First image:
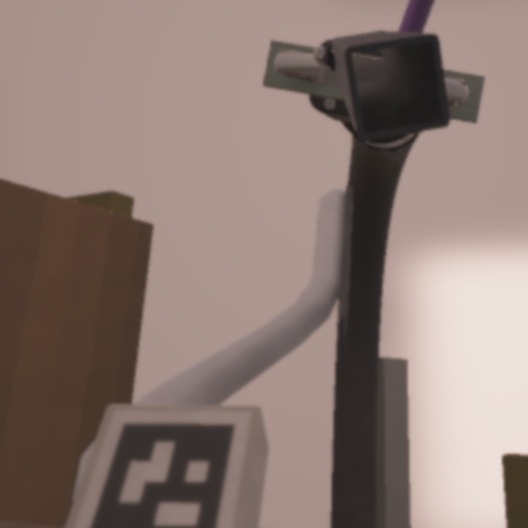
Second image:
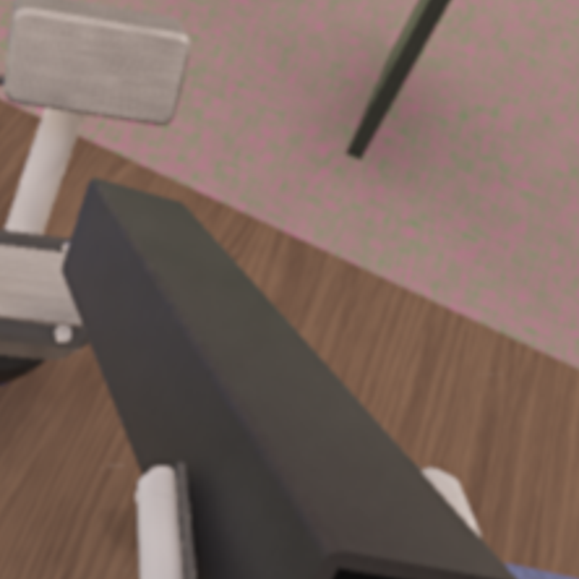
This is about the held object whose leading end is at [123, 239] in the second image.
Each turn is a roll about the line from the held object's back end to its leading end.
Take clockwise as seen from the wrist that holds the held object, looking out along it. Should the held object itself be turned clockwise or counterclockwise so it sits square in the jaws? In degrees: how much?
counterclockwise, 18 degrees
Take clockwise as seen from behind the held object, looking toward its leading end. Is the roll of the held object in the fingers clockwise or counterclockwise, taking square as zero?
clockwise
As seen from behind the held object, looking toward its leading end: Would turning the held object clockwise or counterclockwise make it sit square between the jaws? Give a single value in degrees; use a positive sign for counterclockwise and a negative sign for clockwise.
+18
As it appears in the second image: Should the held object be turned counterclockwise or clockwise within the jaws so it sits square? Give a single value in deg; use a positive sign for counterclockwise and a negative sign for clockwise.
+18
